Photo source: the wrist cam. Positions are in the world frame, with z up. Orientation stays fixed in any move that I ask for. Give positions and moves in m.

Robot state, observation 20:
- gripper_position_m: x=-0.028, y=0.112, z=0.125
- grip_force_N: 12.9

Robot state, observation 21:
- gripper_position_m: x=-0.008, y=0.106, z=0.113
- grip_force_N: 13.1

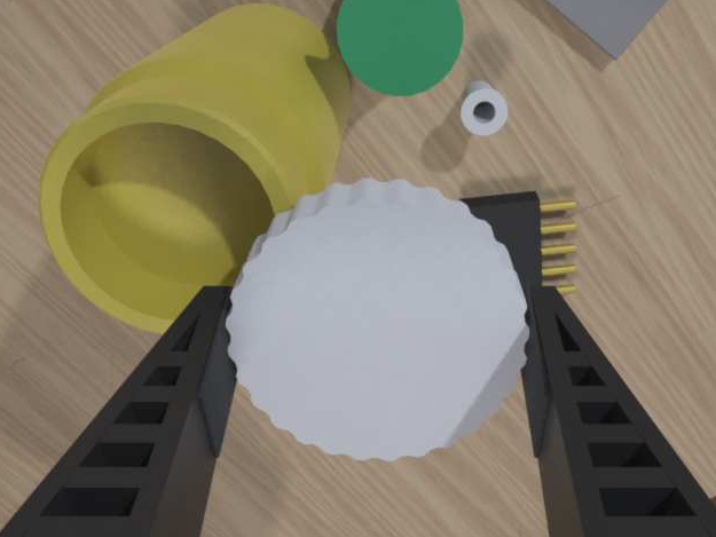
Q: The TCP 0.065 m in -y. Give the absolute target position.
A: x=-0.008, y=0.041, z=0.113

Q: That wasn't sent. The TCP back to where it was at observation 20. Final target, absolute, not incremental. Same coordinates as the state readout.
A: x=-0.028, y=0.112, z=0.125

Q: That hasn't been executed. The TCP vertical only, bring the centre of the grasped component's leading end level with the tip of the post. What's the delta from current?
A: x=0.000, y=0.000, z=-0.002
